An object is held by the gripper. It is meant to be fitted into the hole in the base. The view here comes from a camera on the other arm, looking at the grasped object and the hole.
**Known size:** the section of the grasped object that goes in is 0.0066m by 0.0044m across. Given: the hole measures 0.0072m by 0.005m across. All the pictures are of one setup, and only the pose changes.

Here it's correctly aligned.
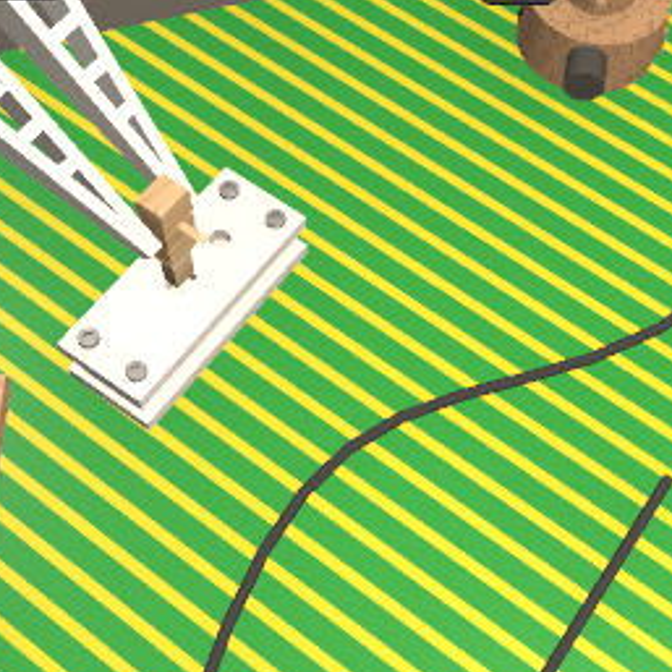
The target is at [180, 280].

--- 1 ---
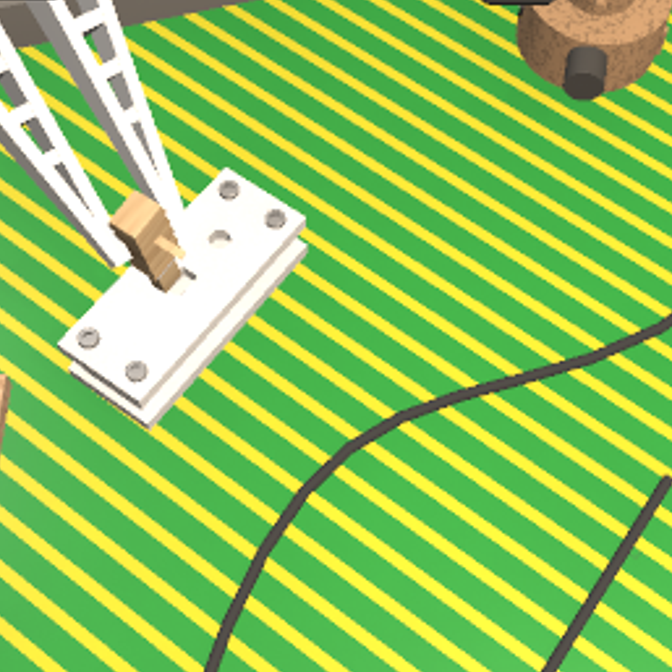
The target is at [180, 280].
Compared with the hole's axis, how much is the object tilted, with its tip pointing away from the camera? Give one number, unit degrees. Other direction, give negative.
5
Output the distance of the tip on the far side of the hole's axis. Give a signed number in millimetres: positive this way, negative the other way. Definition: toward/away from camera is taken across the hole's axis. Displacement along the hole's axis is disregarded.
-3
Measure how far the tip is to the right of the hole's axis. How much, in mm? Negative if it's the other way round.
-3

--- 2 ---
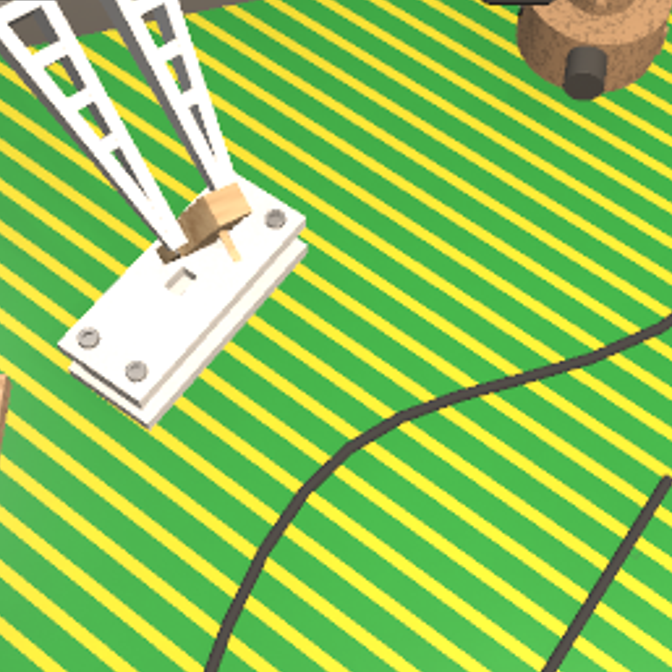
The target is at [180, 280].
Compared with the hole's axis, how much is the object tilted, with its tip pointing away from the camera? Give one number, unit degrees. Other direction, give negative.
18
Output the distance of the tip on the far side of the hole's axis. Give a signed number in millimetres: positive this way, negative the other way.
2
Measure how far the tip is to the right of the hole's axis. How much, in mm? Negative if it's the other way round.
-1

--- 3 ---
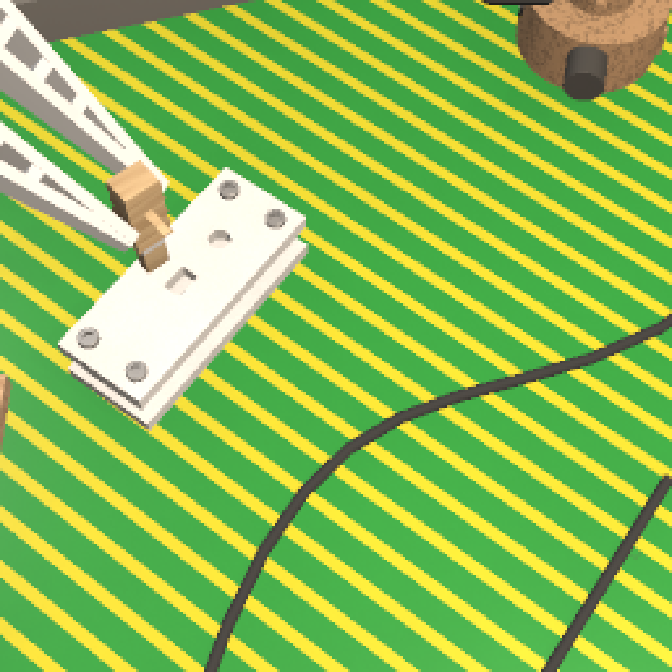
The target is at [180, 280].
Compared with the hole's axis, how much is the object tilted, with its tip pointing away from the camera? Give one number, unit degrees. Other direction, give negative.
0
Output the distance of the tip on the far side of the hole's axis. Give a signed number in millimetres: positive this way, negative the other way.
6
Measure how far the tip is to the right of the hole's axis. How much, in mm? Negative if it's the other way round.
-5

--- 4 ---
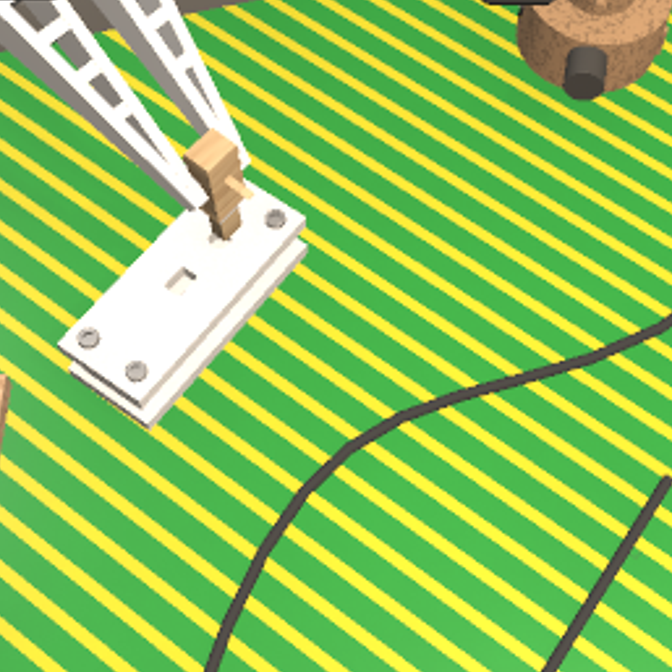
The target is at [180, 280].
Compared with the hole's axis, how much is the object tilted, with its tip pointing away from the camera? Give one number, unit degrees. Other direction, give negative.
2
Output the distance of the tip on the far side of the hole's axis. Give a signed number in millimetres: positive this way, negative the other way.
9
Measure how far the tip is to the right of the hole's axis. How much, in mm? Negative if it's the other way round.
14

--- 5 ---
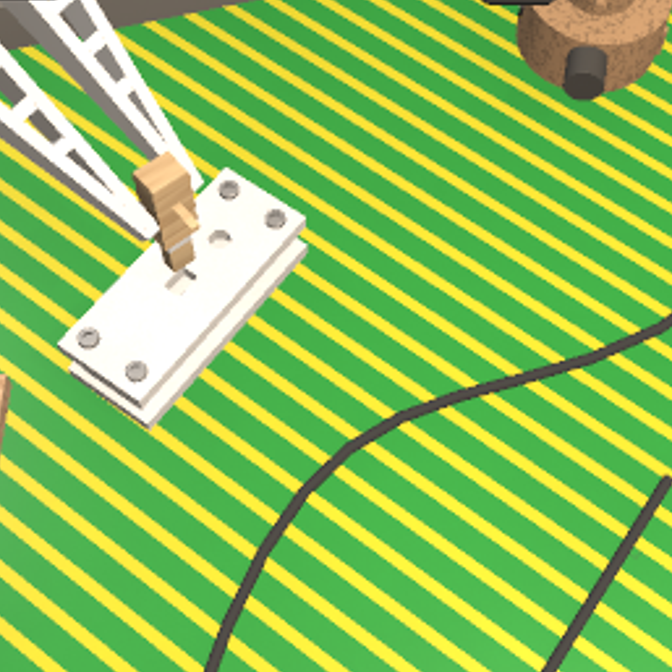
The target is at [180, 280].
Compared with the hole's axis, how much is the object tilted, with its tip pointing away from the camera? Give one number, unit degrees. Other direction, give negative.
-2
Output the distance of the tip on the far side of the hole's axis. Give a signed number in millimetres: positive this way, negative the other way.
-1
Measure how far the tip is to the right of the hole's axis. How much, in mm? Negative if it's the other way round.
1

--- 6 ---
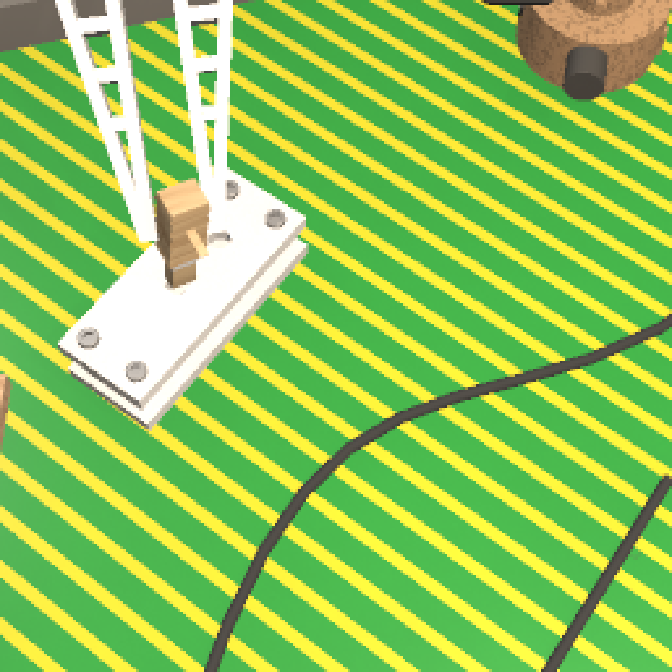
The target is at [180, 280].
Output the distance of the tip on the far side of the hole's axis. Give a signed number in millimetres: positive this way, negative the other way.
0
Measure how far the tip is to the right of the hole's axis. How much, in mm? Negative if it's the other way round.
0
